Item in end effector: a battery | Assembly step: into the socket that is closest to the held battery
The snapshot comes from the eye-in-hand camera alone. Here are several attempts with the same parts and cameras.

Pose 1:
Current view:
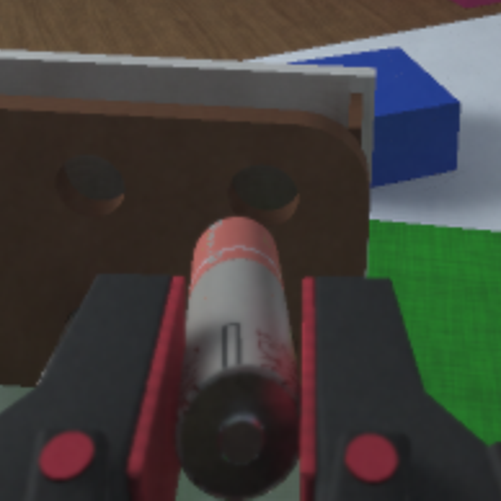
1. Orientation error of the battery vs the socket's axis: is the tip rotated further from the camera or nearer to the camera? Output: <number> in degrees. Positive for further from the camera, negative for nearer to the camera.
20
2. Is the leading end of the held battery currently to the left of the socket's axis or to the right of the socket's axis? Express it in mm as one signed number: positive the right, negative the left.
-2
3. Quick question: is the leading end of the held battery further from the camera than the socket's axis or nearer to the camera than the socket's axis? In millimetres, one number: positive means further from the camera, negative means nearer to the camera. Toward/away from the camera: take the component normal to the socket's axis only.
-9
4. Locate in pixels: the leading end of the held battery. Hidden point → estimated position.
(235, 259)

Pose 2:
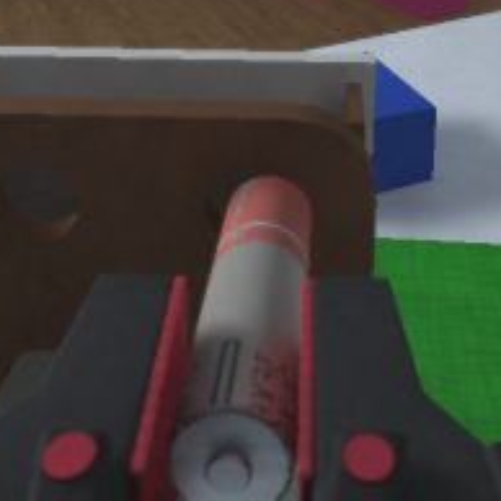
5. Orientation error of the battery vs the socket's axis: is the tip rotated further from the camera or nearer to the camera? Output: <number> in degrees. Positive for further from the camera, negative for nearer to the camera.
3
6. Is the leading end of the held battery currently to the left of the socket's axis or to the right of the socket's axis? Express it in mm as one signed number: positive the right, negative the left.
4
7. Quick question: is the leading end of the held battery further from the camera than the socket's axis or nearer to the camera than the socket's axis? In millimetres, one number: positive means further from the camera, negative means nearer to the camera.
-2
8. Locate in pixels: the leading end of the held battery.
(269, 214)
